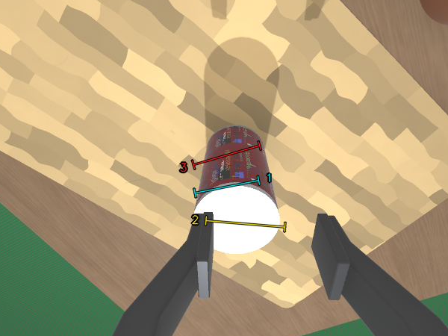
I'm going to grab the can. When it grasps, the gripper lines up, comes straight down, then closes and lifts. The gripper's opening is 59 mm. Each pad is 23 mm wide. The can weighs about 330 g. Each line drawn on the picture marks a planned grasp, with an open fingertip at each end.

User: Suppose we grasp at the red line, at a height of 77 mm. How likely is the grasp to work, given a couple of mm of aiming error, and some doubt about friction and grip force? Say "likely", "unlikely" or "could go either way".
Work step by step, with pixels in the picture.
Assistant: Open fingertips: (193, 164) and (259, 145)
Way in: clear.
The fingers overlap it by 45 mm from their tips.
They meet a corner or a slope.
That's too steep for friction to hold.
Answer: unlikely
